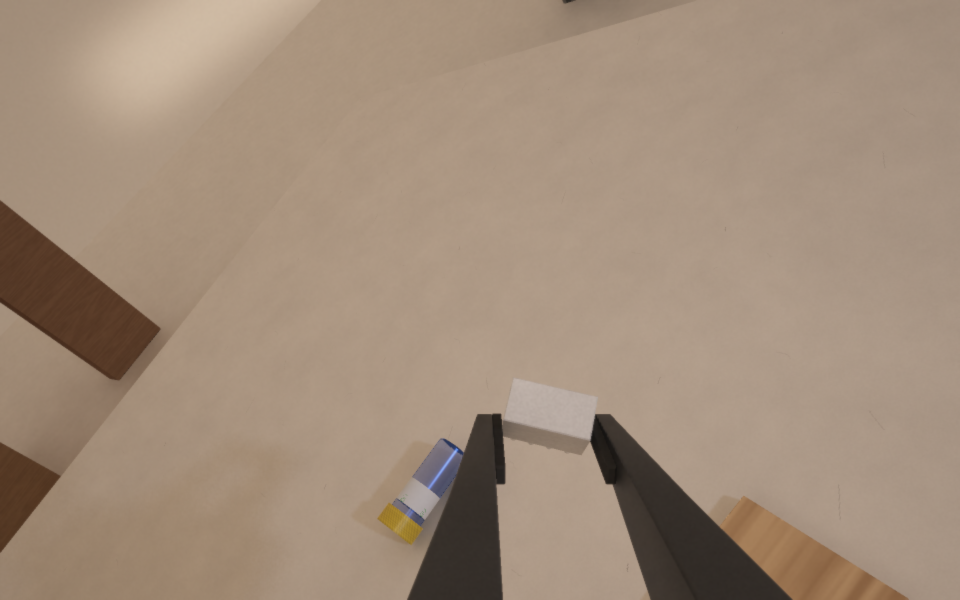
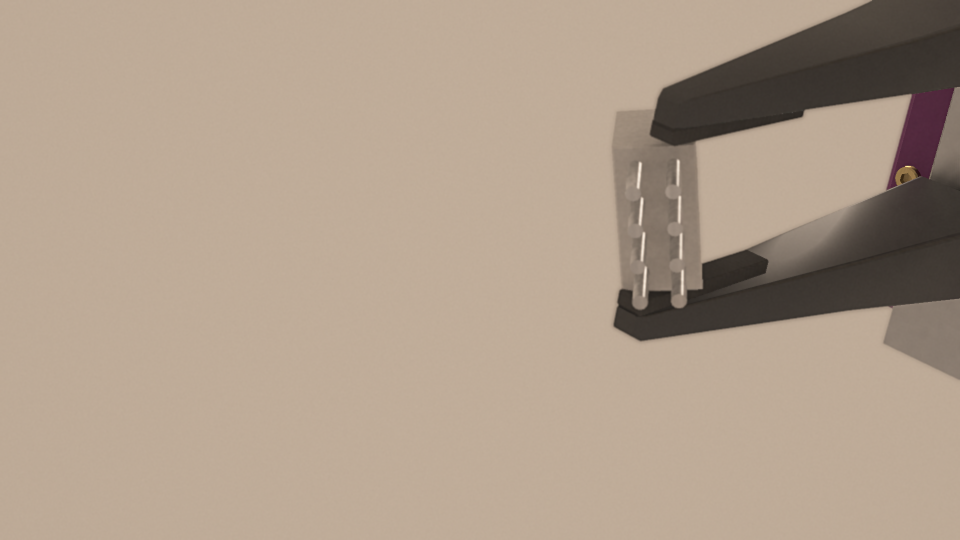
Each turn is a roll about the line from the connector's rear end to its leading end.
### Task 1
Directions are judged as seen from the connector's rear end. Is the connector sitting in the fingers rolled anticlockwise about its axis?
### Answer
no

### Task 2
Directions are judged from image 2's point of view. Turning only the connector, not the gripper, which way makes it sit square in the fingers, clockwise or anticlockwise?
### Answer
clockwise
